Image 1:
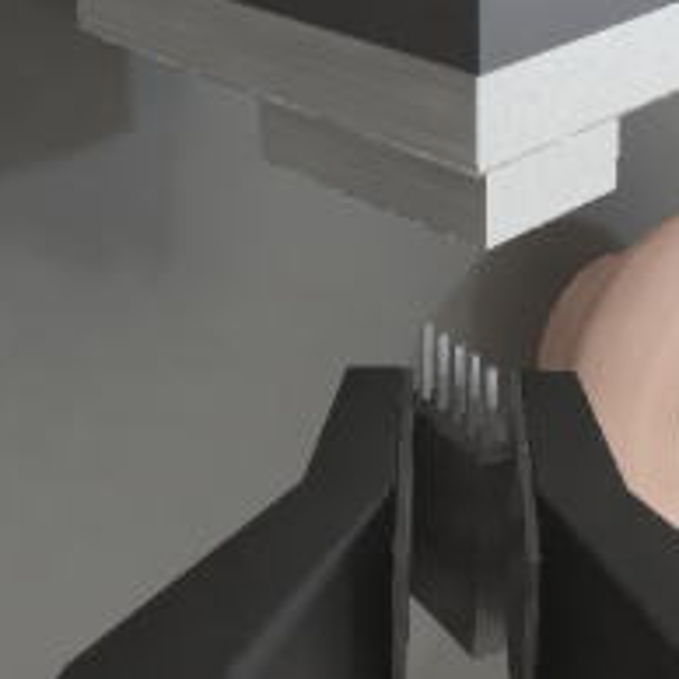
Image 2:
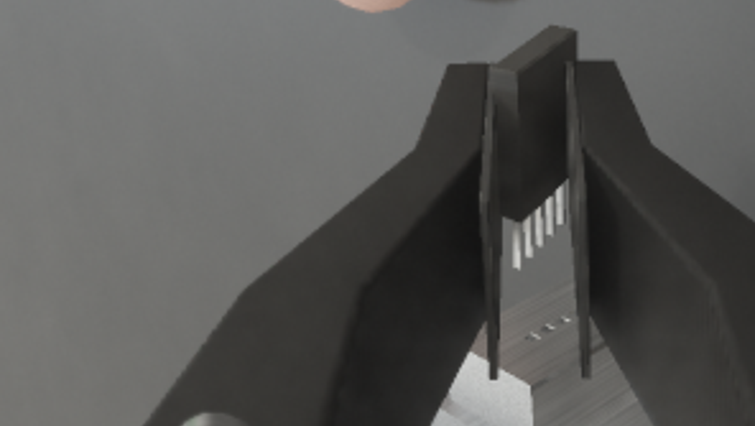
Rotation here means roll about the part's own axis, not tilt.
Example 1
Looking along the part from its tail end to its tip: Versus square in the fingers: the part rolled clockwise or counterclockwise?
Clockwise
